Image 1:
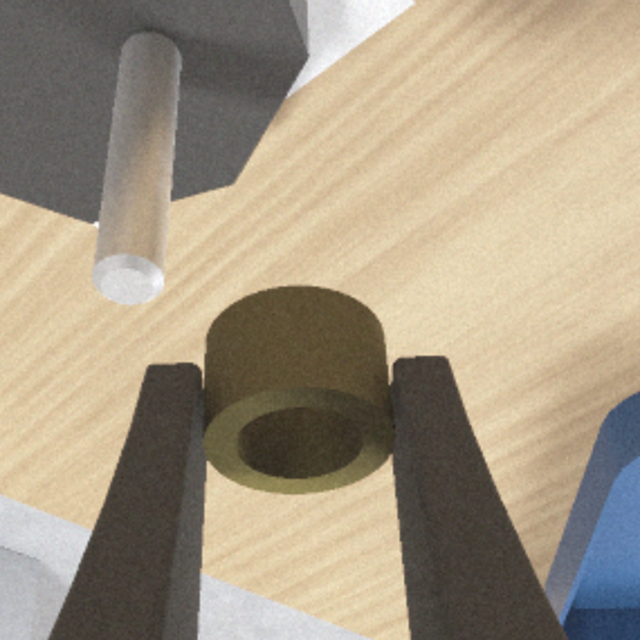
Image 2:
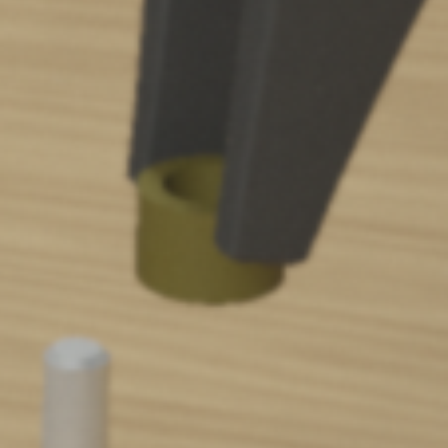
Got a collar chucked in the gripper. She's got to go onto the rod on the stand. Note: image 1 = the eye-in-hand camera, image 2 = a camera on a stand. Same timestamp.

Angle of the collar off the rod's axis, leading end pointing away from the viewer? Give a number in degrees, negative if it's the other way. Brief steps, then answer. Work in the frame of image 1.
If it were straight, the collar would be seen about 50° from end-on
It's seen about 51° from end-on
Its rear end leans 51 - 50 = 1° away from the viewer, so its leading end points toward the viewer
=> -1

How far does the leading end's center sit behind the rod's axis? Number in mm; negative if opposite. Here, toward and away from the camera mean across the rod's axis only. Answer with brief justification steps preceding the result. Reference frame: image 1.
Image 1: leading end at [294, 345], rod at [127, 287]
Image 2: leading end at [209, 275], rod at [77, 347]
Let g be the gap along the axis, d the offset away from image 1's camera, and s the offset to the right in image 1
s ≈ 23.7 mm
In image 1 it looks 4.8 mm out along the axis: 0.73 g + 0.68 d - 0.07 s = 4.8
In image 2 it looks 11.9 mm out along the axis: 0.91 g - 0.14 d - 0.39 s = 11.9
Solving: g = 21.2 mm, d = -13.3 mm
=> -13.3
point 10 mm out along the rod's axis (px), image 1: [122, 337]
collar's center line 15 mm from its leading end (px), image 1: [299, 440]
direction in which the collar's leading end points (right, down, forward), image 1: [-0.02, -0.83, 0.56]
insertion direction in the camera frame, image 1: [0.00, -0.83, 0.57]
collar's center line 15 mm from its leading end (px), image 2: [212, 188]
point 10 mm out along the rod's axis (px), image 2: [78, 292]
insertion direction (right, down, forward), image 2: [0.04, 0.92, 0.38]
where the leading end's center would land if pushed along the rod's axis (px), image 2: [206, 397]
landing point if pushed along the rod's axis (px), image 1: [292, 230]
